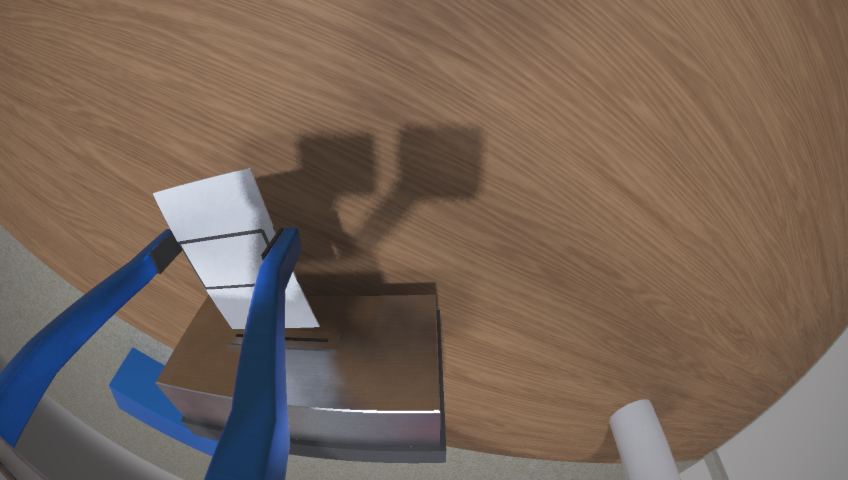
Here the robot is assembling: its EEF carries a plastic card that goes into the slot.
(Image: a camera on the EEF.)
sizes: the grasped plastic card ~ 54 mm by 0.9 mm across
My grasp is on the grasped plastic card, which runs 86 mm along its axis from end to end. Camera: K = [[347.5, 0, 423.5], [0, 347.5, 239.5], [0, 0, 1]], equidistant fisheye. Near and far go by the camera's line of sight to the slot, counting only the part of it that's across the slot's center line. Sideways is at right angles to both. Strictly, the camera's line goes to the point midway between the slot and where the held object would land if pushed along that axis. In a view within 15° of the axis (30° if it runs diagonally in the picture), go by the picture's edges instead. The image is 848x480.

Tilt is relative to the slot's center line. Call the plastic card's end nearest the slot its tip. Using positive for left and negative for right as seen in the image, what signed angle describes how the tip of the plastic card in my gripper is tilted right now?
-7°
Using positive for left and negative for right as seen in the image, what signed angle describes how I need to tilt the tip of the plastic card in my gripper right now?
7°
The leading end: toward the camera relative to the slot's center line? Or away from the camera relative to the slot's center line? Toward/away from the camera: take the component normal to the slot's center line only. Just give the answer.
away
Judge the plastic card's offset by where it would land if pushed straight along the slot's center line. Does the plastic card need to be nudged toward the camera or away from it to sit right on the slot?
Toward it
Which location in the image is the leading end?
x=273, y=328
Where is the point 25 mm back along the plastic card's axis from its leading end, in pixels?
x=252, y=294
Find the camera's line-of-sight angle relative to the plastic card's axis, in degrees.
49
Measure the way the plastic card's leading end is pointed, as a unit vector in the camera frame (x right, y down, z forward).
[0.13, 0.80, 0.59]
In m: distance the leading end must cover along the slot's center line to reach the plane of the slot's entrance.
0.0064 m
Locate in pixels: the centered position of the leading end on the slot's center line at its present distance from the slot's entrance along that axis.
x=275, y=329
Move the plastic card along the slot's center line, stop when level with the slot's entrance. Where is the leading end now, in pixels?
x=276, y=336
